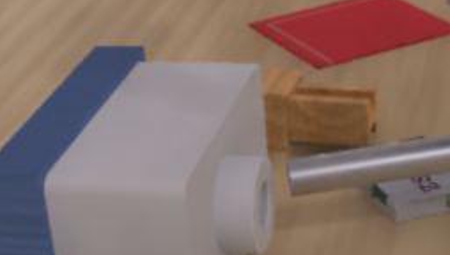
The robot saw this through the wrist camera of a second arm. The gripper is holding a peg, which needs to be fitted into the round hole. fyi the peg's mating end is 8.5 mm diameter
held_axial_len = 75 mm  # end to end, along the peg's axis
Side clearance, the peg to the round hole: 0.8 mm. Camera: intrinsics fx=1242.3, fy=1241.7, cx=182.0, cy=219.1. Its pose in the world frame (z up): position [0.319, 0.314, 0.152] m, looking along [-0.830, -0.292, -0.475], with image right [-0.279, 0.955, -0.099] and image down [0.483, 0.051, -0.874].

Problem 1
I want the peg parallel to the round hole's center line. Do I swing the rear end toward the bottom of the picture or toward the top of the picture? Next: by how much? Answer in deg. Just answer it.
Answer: 12° down
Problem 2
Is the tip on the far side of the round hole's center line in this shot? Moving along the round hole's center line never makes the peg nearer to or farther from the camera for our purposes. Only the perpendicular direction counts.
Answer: yes
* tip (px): (289, 178)
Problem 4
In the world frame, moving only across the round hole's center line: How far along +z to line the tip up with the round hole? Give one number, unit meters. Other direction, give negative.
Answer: 0.000
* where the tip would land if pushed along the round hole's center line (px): (276, 178)
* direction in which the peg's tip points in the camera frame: [-0.99, 0.16, 0.04]
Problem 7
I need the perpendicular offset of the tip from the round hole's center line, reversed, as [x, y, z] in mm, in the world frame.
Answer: [12.1, 0.0, -0.5]
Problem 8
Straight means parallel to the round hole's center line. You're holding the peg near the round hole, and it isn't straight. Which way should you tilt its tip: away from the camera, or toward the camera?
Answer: away
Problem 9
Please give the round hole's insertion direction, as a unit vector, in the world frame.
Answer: [0.00, -1.00, 0.00]
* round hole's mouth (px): (265, 205)
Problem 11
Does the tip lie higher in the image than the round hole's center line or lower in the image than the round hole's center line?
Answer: higher
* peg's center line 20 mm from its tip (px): (377, 164)
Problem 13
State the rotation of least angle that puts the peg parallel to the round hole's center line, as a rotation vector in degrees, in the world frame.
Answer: [-3, 0, -18]
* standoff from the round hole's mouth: 0.003 m
